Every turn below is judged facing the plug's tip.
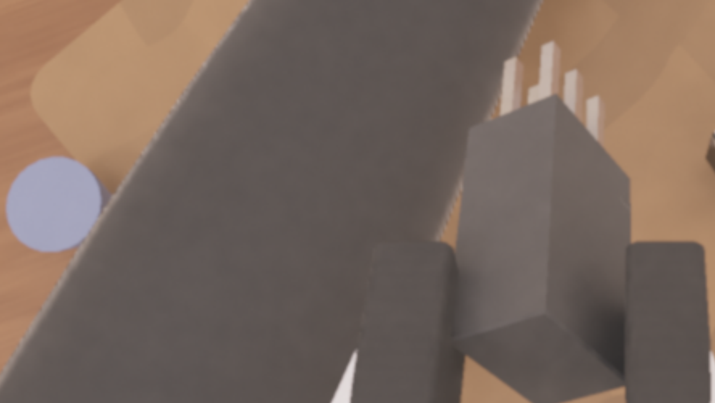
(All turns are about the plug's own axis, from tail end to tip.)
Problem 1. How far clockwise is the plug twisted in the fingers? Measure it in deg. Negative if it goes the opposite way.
+29

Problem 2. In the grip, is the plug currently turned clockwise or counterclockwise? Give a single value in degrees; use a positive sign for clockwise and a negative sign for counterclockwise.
+29
